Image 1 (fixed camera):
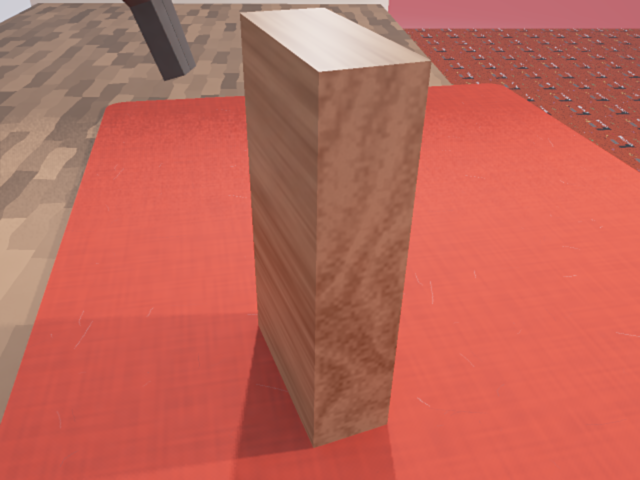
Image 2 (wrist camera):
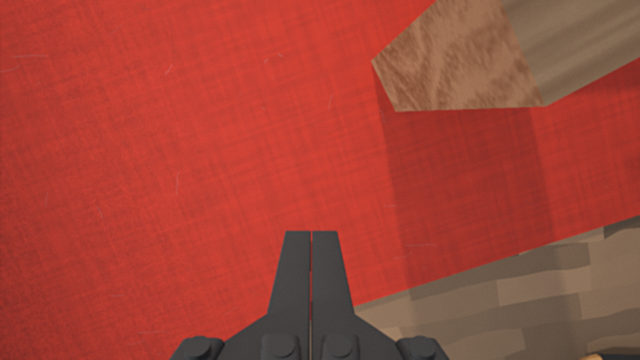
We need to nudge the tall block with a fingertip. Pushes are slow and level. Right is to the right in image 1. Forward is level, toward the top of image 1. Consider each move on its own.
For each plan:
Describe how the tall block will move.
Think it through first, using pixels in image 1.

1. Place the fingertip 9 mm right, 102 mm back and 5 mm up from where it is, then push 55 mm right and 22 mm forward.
Center of mass: (318, 232)
Path: (128, 169) to (339, 139)
The push is 100 mm up, and the edge of the base is 15 mm past the center of mass.
Tipping takes table friction over about 0.1, and most tables have more.
Answer: It starts to tip over.

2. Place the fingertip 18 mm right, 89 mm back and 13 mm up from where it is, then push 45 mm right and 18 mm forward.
Center of mass: (318, 232)
Path: (174, 123) to (337, 103)
The push is 108 mm up, and the edge of the base is 14 mm past the center of mass.
Tipping takes table friction over about 0.1, and most tables have more.
Answer: It starts to tip over.
